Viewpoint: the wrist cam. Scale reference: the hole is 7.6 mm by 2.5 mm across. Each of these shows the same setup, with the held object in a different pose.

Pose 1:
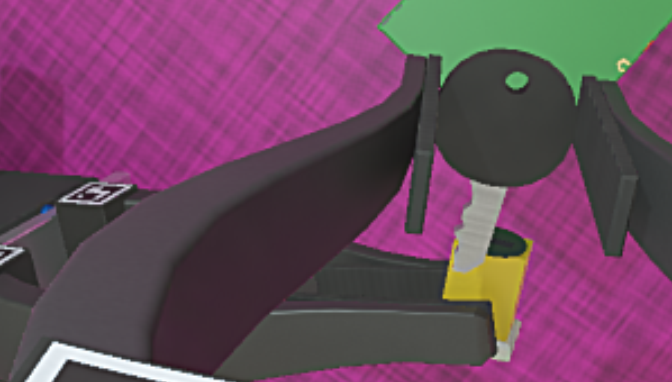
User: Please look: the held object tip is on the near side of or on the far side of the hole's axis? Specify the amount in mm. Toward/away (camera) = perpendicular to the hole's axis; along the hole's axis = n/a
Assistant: 16 mm to the near side
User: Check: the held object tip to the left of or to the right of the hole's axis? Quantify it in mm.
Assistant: 5 mm left
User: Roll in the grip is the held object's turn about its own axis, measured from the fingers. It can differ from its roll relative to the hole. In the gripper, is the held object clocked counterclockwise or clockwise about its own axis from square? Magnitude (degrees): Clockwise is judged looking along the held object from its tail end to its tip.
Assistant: 0°
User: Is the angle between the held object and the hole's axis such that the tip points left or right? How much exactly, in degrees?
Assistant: 5° left
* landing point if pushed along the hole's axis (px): [458, 273]

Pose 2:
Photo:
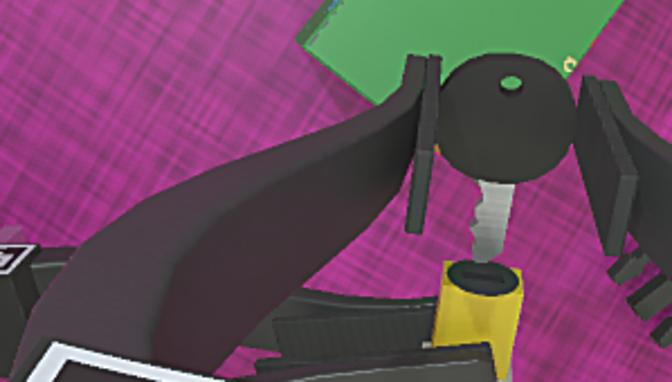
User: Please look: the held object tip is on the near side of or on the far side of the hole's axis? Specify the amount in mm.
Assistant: 6 mm to the far side
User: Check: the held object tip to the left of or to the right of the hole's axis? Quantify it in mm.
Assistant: 1 mm left
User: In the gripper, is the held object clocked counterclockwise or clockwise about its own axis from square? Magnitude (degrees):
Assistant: 0°
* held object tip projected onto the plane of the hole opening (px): [479, 260]

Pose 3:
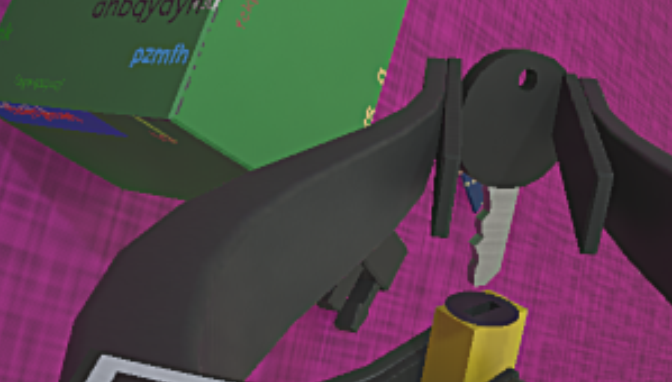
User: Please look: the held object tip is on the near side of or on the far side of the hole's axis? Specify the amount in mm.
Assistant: 2 mm to the far side
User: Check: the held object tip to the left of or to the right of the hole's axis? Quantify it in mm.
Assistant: 2 mm left
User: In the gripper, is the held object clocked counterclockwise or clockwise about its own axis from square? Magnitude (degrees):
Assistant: 32° counterclockwise
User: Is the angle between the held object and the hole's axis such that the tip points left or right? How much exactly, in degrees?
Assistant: 2° left
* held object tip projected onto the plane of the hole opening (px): [472, 302]

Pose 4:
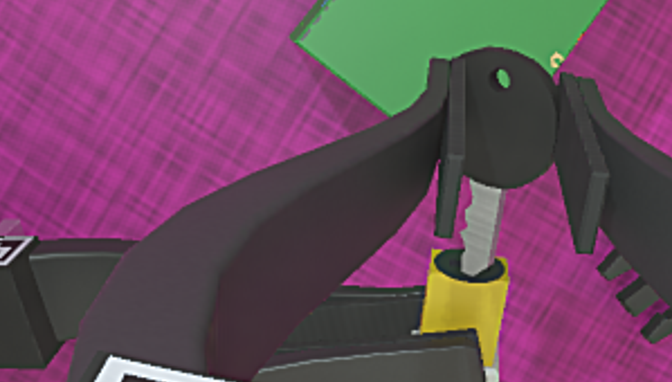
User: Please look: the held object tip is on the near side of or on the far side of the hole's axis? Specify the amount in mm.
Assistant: 4 mm to the near side
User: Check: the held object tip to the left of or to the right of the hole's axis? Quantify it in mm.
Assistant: 0 mm
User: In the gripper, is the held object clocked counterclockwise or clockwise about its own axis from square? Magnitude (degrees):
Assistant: 32° clockwise
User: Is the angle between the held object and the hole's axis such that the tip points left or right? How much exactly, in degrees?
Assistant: 0°
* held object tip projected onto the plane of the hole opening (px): [470, 274]

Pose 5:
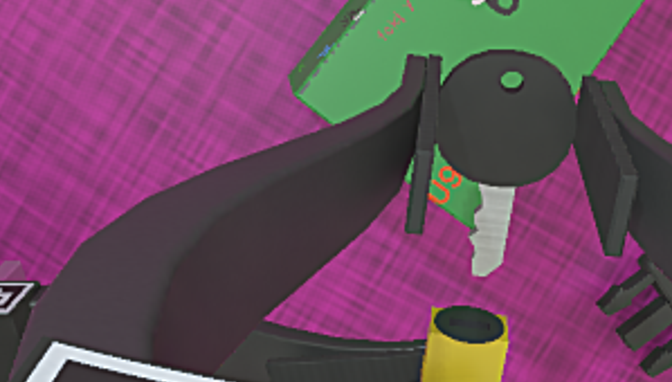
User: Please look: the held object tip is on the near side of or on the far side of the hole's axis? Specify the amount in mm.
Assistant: 0 mm
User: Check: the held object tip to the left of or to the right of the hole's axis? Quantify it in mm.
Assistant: 0 mm
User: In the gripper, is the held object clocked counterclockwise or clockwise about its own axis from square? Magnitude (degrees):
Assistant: 0°
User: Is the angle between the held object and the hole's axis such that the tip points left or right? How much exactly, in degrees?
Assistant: 0°
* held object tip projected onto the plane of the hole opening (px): [469, 324]

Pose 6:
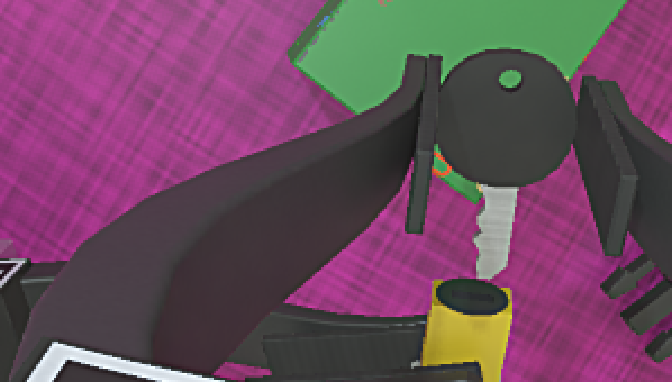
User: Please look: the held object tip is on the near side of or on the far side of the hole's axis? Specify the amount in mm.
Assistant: 2 mm to the far side
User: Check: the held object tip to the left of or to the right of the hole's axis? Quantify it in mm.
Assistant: 1 mm right
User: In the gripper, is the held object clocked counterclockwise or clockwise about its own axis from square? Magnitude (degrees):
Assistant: 0°
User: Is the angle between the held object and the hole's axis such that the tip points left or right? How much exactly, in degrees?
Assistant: 2° right
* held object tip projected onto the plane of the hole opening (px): [480, 292]

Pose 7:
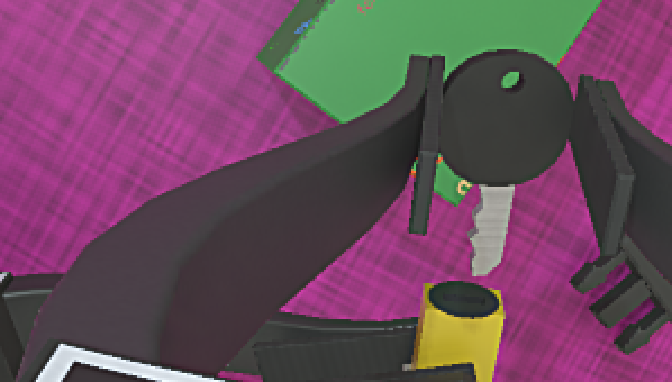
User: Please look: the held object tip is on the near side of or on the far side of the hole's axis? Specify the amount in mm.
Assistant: 0 mm
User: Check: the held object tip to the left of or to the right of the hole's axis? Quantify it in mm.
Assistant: 2 mm right
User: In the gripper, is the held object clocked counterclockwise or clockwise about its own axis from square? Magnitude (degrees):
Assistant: 14° counterclockwise
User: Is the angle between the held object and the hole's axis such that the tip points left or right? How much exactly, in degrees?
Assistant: 0°
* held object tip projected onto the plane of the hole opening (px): [472, 299]

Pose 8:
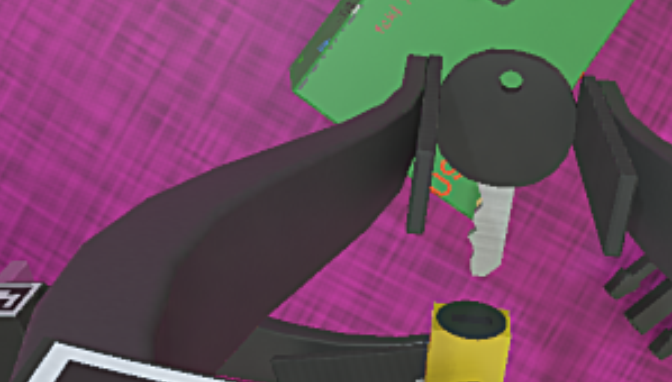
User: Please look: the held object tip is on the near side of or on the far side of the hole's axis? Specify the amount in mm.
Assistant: 0 mm
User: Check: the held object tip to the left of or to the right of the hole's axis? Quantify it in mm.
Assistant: 0 mm
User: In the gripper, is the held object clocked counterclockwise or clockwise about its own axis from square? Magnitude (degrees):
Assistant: 6° clockwise
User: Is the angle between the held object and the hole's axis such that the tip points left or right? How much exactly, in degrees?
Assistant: 1° left
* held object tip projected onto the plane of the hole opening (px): [471, 319]
